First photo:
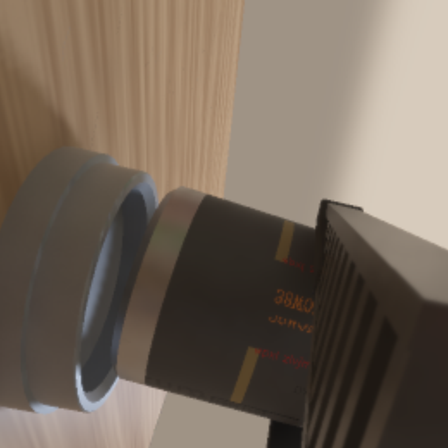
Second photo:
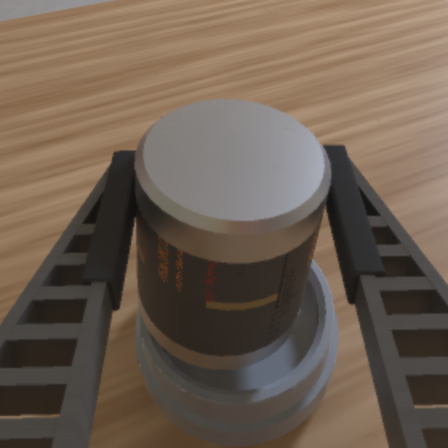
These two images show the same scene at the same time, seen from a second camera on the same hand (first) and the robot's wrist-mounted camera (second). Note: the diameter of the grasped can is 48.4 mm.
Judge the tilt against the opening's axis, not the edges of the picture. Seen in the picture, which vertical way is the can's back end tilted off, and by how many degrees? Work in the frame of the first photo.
Down, 5°
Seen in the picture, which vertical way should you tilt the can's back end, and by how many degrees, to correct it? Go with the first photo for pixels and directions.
Up, 5°
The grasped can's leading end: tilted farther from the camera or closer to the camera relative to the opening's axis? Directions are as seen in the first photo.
closer
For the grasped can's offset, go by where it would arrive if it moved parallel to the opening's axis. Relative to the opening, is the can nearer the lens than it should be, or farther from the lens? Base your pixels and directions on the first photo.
Nearer
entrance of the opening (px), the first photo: (124, 291)
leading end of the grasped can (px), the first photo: (145, 278)
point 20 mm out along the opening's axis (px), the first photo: (205, 307)
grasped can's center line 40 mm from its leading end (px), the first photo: (302, 325)
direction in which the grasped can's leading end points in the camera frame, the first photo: [-0.95, -0.29, -0.14]
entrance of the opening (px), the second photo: (235, 300)
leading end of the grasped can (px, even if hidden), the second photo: (219, 291)
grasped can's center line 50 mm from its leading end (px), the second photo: (232, 166)
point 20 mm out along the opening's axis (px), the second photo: (234, 257)
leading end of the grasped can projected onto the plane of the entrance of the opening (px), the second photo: (219, 301)
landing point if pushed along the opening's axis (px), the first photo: (125, 274)
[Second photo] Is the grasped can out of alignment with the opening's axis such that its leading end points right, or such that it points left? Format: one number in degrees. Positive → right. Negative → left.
-6
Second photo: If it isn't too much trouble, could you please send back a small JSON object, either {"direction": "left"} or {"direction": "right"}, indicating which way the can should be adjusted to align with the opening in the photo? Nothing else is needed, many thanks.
{"direction": "right"}
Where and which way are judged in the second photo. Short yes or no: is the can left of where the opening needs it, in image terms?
Yes
